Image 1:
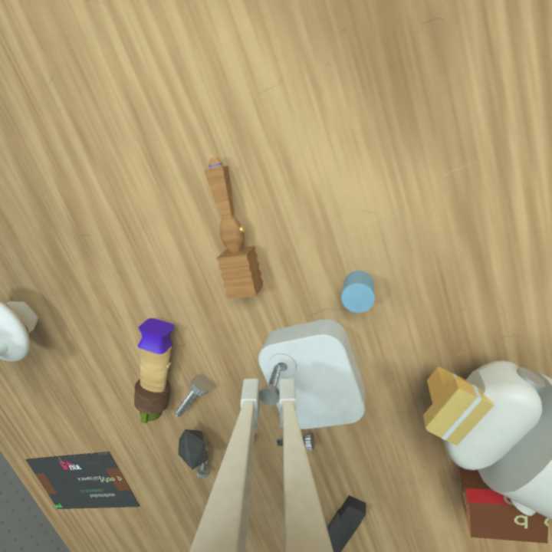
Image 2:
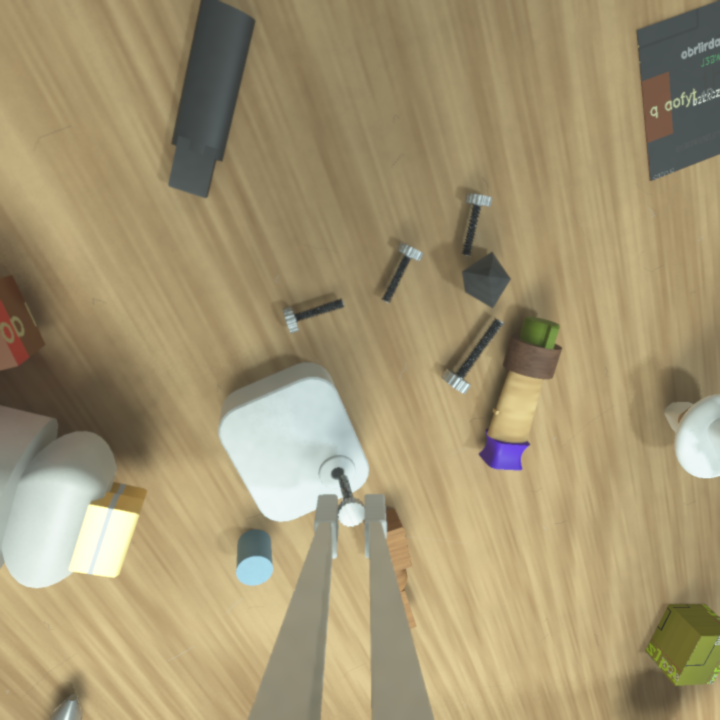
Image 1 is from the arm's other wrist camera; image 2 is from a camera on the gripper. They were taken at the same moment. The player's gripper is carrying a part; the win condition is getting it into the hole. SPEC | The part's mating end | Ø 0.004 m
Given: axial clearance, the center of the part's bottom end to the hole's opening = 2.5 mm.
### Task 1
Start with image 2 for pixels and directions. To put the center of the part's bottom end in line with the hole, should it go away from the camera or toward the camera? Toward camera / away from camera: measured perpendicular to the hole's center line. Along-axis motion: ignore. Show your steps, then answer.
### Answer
Image 2: leading end at (343, 479), hole at (337, 473)
Image 1: leading end at (277, 367), hole at (282, 367)
Let g be the gap along the axis, d the offset away from image 2's camera, and s the offset to the right in image 2
s ≈ 1.3 mm
In image 2 it looks 2.6 mm out along the axis: 0.56 g + 0.83 d - 0.01 s = 2.6
In image 1 it looks 1.0 mm out along the axis: 0.61 g - 0.69 d + 0.4 s = 1.0
Solving: g = 2.5 mm, d = 1.5 mm
Answer: toward

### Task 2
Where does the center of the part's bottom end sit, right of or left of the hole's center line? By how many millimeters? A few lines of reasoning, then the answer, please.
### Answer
Leading end at (343, 479), hole at (337, 473)
Gap along the axis ≈ 2.5 mm
Pushed straight in, it lands at (342, 475)
Its miss has a component of 3.5 px right
Scale that way ≈ 2.6 px/mm
Offset = 3.5 / 2.6 = 1.3 mm
Answer: 1.3 mm right
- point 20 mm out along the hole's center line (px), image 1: (272, 392)
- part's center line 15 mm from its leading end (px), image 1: (271, 387)
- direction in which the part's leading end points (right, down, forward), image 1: [0.19, -0.36, 0.91]
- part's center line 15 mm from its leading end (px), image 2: (349, 502)
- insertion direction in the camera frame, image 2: [-0.21, -0.32, 0.92]
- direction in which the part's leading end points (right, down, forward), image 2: [-0.17, -0.31, 0.93]
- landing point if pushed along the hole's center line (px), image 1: (278, 364)
